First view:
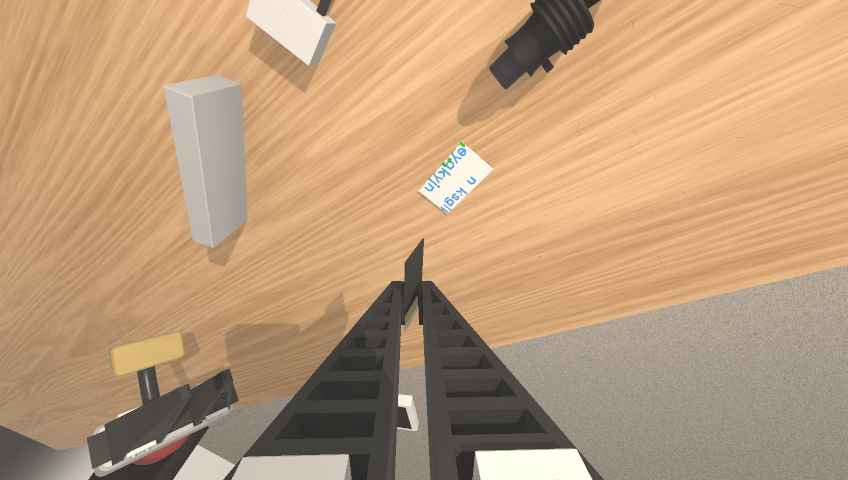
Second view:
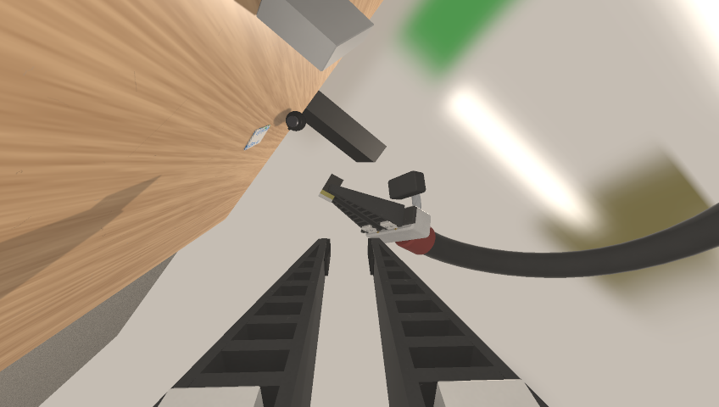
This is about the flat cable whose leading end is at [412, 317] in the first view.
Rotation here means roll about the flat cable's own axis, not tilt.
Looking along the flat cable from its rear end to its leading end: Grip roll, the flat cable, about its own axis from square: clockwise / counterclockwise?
clockwise
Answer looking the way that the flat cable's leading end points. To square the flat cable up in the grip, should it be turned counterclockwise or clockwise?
counterclockwise
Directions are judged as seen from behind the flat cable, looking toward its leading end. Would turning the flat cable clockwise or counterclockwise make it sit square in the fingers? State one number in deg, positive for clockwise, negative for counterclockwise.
-25
